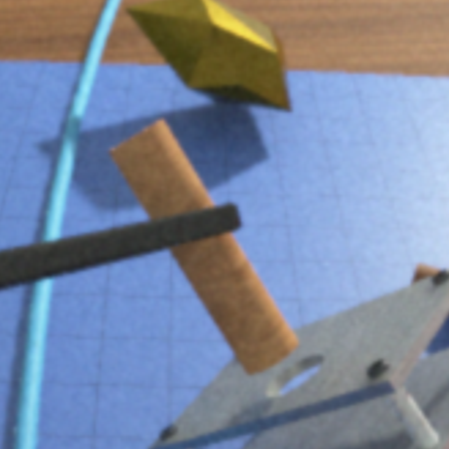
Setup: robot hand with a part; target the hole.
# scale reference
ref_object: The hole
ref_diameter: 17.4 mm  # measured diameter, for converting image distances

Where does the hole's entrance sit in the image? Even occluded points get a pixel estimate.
(294, 375)
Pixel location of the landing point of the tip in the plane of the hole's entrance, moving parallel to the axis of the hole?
(287, 379)
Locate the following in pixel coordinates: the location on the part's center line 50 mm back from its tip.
(166, 186)
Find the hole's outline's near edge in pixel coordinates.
(301, 383)
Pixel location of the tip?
(272, 357)
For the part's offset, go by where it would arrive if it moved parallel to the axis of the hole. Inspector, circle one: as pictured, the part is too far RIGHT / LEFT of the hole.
Left
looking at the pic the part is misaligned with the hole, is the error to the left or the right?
to the left
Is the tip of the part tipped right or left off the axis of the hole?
Left
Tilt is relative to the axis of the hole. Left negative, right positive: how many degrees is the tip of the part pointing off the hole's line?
-3°
